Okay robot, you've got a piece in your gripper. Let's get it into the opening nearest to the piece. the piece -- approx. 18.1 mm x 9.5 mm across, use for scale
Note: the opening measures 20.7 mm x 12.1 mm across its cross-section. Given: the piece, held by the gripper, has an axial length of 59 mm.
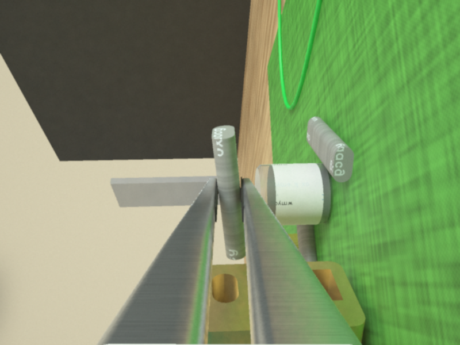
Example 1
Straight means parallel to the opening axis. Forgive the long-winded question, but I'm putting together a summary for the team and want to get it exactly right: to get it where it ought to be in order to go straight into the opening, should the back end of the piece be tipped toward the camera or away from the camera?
Toward
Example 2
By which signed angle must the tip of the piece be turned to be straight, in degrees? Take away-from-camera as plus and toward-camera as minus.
+2°
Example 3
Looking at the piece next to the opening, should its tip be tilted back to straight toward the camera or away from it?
Its tip should be tilted back away from the camera.
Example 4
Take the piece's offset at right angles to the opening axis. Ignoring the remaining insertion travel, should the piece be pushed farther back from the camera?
No.
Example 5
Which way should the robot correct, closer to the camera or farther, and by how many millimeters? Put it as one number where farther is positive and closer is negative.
-11.6 mm
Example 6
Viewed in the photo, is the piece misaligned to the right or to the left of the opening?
Right
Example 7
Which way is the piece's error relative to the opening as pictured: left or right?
Right
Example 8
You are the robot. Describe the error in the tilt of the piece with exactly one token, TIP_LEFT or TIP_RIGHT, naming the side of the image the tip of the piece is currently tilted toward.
TIP_RIGHT
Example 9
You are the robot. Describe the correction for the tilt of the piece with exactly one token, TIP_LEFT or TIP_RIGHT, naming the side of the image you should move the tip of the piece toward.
TIP_LEFT
